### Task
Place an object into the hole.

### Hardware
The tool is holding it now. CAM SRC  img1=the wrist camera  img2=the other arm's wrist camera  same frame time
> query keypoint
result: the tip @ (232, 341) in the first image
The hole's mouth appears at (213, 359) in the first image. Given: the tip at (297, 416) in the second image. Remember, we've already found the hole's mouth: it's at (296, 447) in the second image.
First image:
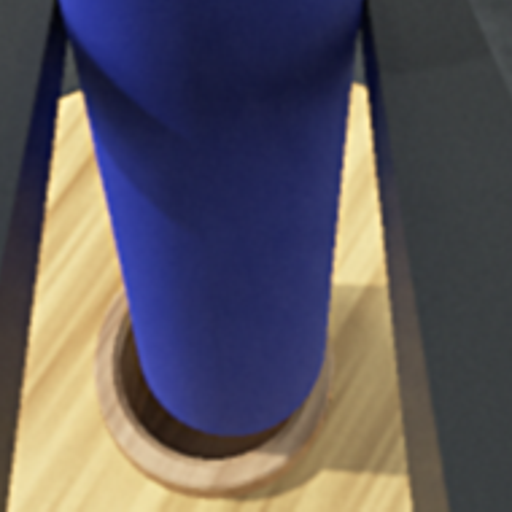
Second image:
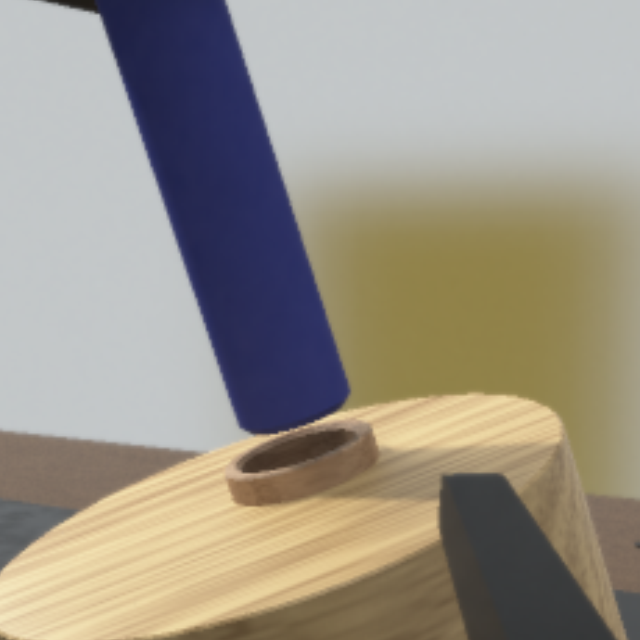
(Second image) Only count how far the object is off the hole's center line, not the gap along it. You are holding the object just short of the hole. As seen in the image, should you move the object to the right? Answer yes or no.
No

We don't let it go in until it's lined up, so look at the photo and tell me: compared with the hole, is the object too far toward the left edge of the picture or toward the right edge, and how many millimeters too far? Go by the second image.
Toward the right edge, 1.9 mm

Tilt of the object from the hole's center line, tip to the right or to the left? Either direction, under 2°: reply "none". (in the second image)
none

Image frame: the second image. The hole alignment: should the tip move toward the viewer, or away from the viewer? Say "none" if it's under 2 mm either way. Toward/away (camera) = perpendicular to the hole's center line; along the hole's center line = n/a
none

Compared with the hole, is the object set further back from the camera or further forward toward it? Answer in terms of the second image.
Further forward
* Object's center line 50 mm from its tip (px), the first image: (223, 177)
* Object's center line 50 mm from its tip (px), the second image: (211, 155)
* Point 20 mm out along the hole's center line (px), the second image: (263, 346)
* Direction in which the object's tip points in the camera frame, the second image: [0.32, 0.93, 0.17]
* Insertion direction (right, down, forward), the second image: [0.32, 0.93, 0.17]
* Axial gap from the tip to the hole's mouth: 5.8 mm
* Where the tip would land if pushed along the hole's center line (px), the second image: (306, 445)
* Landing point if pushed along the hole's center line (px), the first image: (233, 356)

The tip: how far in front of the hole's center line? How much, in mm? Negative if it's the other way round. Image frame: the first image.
-0.2
